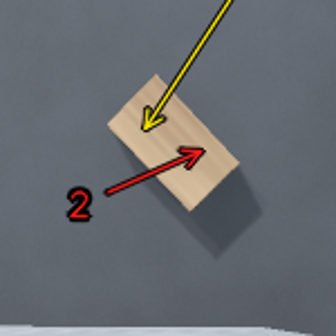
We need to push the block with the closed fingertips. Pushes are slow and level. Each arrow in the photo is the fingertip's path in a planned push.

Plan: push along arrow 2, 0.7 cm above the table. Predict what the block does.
It slides, and turns counterclockwise by about 45° (seen from above).
